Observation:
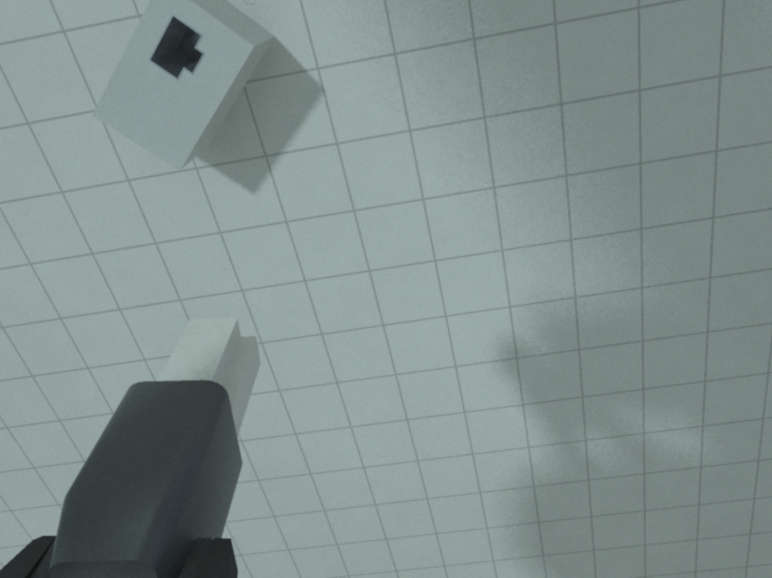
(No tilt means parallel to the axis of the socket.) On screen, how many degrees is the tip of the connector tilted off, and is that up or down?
1.8°, up
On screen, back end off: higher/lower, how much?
Lower, 1.8°
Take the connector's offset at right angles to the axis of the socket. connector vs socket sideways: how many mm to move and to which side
28 mm, left
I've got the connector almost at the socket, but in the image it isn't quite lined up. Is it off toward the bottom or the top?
bottom
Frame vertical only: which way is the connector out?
Toward the bottom
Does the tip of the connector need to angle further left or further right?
Further right
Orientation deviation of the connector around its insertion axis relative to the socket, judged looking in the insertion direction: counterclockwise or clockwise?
counterclockwise
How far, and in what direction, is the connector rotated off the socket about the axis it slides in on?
37.0 degrees counterclockwise
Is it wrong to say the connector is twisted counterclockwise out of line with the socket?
No
